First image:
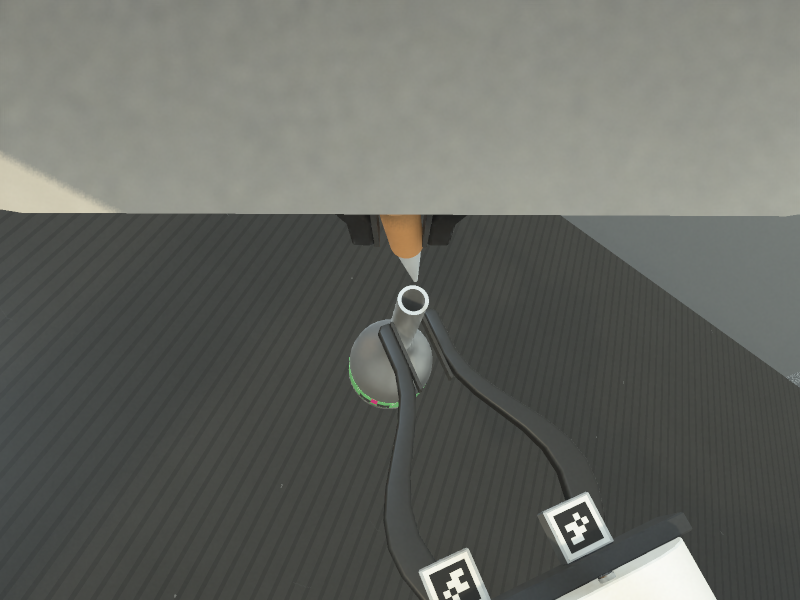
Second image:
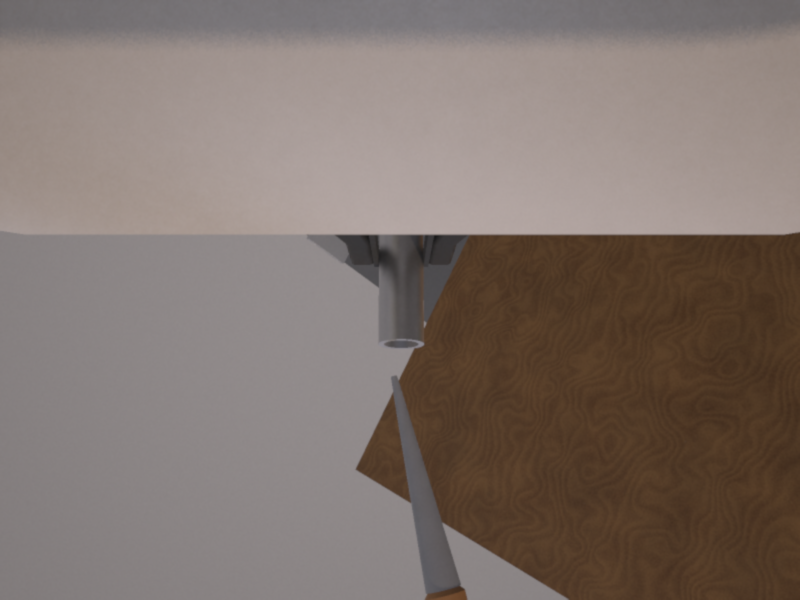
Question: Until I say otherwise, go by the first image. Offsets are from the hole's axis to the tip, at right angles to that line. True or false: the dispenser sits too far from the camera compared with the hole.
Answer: True
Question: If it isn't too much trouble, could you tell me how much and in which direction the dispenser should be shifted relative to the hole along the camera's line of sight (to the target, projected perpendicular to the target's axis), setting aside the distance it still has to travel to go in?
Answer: 4 mm toward the camera
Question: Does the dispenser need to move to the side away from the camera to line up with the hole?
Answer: No
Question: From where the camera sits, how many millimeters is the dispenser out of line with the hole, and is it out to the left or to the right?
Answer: 2 mm, to the left
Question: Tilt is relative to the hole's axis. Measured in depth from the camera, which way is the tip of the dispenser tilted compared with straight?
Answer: Away from the camera
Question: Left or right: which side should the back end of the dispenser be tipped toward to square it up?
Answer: Right
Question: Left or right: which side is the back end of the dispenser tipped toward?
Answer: Left
